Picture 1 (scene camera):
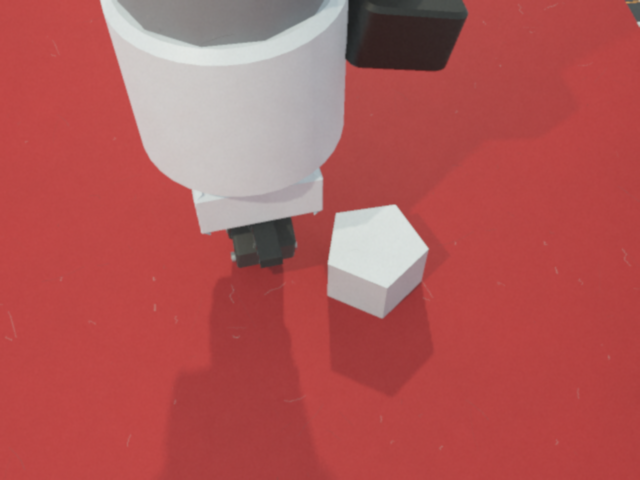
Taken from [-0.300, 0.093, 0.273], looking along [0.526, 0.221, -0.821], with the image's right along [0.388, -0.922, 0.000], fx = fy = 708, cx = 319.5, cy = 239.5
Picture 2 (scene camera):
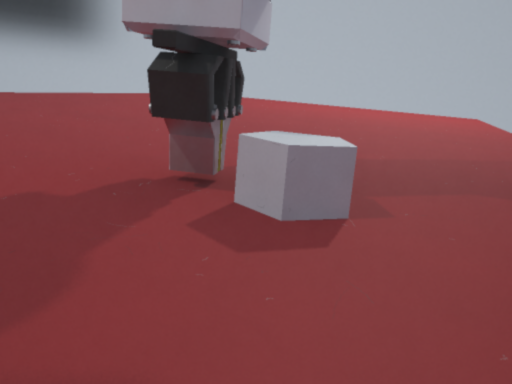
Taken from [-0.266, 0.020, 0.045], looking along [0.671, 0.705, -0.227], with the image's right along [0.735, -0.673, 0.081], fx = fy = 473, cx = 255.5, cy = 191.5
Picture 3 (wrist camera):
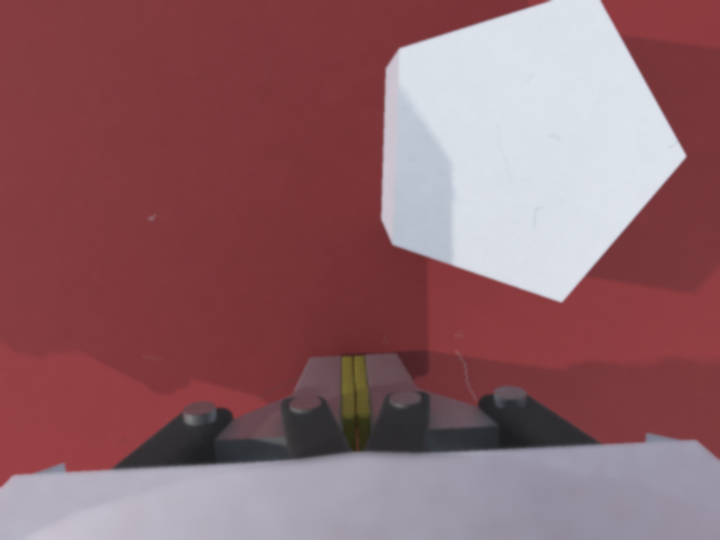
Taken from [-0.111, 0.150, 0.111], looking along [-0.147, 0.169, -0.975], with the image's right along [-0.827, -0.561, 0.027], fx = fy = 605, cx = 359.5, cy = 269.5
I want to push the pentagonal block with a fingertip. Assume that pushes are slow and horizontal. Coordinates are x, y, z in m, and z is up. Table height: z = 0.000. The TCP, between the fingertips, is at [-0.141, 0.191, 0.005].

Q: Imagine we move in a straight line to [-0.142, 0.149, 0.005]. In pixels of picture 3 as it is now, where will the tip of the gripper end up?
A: [486, 227]

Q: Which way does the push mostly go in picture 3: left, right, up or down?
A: up

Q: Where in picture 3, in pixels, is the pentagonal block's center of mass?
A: [502, 150]

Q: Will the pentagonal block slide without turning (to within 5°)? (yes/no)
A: no

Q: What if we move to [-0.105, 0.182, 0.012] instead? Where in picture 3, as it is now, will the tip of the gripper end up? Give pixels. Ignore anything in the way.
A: [208, 274]

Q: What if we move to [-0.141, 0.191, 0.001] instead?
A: [355, 396]

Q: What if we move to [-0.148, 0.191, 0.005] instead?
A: [385, 423]
